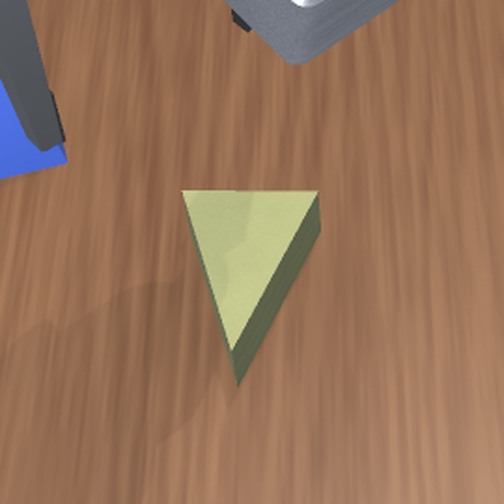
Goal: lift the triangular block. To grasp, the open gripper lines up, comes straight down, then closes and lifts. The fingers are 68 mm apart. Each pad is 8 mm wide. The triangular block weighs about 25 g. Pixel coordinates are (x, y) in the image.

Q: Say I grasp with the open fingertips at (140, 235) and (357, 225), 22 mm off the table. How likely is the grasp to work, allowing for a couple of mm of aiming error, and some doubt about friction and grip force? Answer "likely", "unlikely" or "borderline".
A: unlikely
